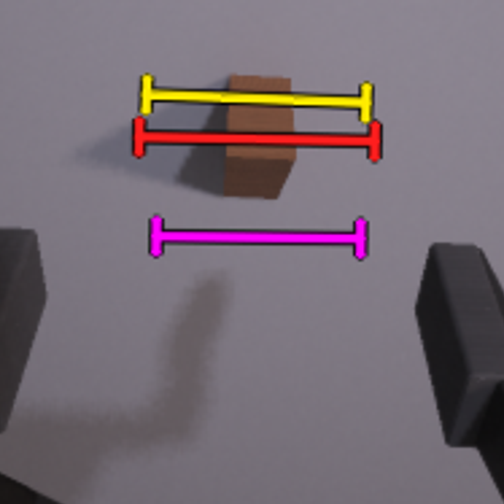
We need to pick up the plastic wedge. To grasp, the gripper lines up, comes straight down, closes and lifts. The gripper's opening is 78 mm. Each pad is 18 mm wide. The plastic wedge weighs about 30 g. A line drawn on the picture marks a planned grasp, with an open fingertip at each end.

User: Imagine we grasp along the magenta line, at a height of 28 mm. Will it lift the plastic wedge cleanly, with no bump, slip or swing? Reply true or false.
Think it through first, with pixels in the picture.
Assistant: Open fingertips: (156, 236) and (360, 238)
Way in: clear.
Between the pads: nothing. They close 16 mm short of it.
Answer: false
